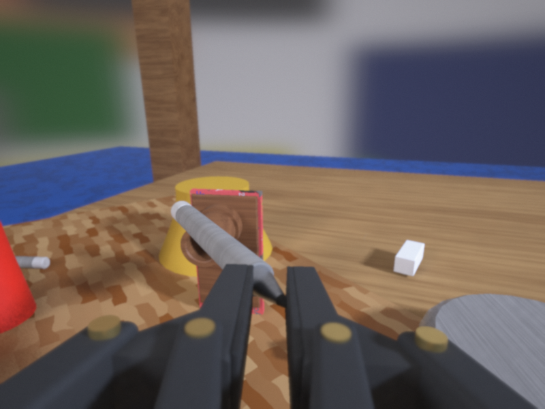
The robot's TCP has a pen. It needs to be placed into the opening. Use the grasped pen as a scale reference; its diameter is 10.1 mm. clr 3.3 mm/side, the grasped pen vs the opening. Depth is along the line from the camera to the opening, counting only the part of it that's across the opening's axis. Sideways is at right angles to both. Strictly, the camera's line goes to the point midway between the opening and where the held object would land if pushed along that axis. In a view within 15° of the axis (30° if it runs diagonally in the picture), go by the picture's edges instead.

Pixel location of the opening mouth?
(201, 247)

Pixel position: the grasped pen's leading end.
(180, 210)

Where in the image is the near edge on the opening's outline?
(211, 237)

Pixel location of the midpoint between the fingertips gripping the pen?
(269, 288)

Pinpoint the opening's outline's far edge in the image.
(191, 256)

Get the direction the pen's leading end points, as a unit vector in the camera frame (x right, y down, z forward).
[-0.49, -0.21, 0.85]

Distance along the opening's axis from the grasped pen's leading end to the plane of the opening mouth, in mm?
4.4 mm

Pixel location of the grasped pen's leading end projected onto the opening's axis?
(198, 251)

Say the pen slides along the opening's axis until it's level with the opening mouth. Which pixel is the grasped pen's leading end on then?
(184, 207)

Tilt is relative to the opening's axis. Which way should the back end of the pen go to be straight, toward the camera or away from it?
Away from the camera, by 32°.

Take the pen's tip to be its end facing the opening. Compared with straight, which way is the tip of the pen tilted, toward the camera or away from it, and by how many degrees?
Away from the camera, 32°

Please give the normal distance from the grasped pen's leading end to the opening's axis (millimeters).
22.7
